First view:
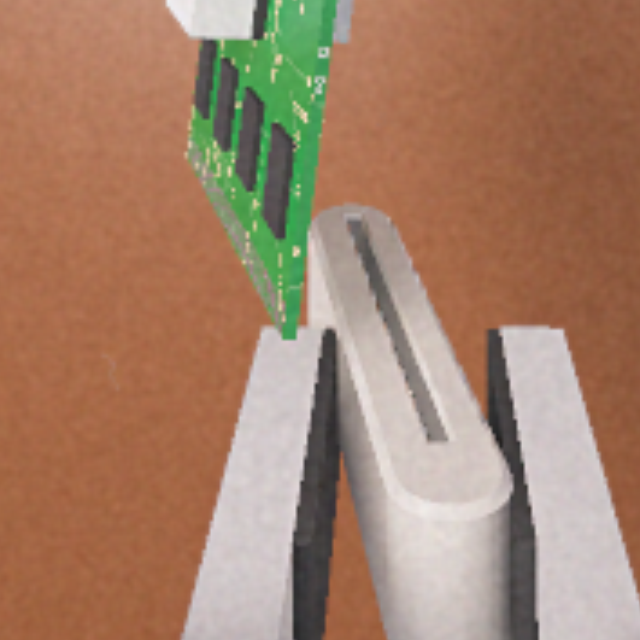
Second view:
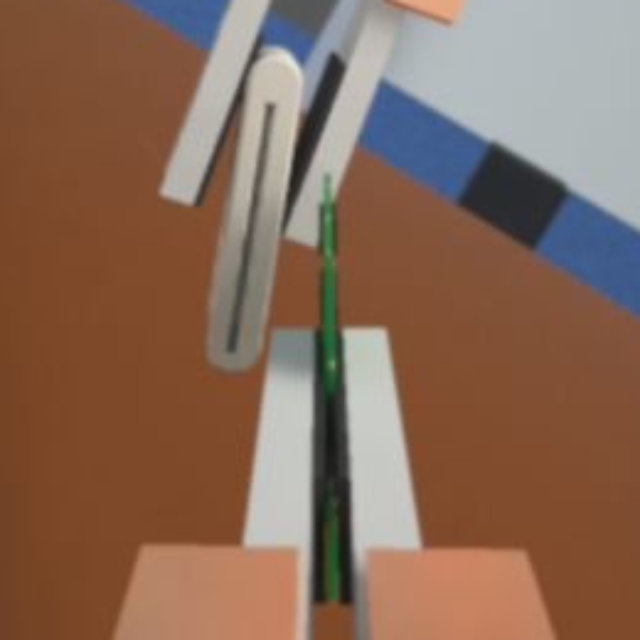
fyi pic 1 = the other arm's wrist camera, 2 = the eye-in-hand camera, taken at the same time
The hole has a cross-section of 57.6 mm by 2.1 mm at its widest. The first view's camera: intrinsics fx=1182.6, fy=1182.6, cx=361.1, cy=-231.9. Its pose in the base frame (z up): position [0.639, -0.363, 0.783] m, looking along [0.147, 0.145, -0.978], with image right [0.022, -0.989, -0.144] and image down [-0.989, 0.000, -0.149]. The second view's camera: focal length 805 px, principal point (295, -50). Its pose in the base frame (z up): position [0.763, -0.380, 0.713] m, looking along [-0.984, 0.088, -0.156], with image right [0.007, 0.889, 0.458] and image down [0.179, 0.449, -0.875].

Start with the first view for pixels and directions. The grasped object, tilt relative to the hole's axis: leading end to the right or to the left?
left
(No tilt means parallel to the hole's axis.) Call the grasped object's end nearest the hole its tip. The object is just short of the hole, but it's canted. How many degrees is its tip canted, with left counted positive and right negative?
+7.2°
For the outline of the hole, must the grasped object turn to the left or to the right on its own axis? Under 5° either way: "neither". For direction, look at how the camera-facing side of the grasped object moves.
left
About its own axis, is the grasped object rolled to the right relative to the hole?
yes
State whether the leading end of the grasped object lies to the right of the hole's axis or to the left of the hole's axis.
left
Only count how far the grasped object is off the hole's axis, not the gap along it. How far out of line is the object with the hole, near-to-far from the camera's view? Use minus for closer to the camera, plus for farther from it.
+9.2 mm
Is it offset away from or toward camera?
Away
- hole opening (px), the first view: (388, 305)
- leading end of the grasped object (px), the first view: (232, 233)
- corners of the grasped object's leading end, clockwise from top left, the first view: (187, 159), (197, 159), (294, 337), (280, 337)
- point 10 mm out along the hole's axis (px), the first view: (388, 228)
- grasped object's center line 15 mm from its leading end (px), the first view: (245, 123)
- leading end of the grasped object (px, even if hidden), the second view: (328, 300)
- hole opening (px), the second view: (250, 229)
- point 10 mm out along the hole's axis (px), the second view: (252, 246)
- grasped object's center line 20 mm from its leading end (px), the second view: (329, 344)
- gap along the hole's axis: 5.9 mm
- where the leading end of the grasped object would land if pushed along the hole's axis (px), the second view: (325, 289)
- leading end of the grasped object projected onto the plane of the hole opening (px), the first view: (232, 276)
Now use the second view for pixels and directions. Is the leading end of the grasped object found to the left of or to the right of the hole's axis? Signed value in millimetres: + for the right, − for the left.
14.0
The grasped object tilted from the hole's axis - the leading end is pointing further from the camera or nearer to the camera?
further
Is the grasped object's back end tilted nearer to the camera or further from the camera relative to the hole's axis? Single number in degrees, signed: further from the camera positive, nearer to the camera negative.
-2.5
